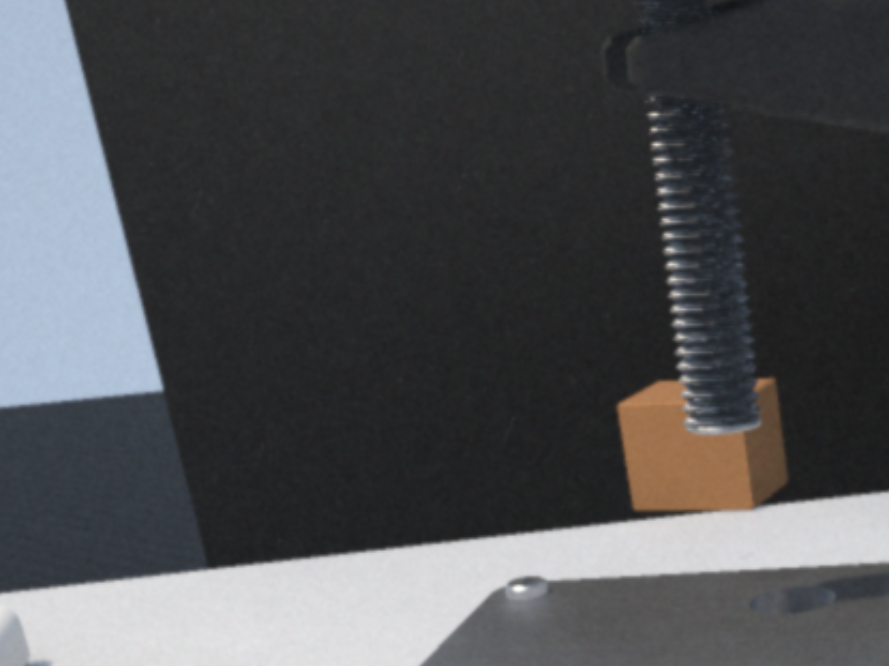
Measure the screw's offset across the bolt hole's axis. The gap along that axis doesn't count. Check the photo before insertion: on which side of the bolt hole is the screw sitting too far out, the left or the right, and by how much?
The left, 6 mm
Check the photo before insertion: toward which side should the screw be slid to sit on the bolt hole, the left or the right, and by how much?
The right, 6 mm
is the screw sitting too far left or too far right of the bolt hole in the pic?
too far left
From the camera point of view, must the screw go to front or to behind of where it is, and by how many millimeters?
To front, 2 mm
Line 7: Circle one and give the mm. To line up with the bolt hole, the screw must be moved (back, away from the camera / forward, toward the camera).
Forward, toward the camera, 2 mm
